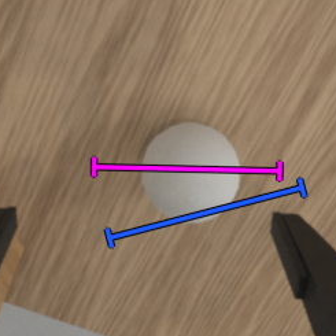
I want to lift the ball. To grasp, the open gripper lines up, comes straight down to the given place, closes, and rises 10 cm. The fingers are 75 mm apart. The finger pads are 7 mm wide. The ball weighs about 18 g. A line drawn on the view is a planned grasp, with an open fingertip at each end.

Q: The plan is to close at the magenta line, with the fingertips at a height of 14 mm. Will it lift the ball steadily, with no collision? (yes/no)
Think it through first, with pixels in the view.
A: Open fingertips: [94, 167] and [279, 171]
Way in: clear.
The fingers overlap it by 24 mm from their tips.
Width at the pads: 37 mm
Once gripped, the pads press on it head-on.
Weight: about 18 g
Center of mass: [190, 171], 2 mm horizontally from the middle of where it's gripped
The pads can hold that.
Answer: yes
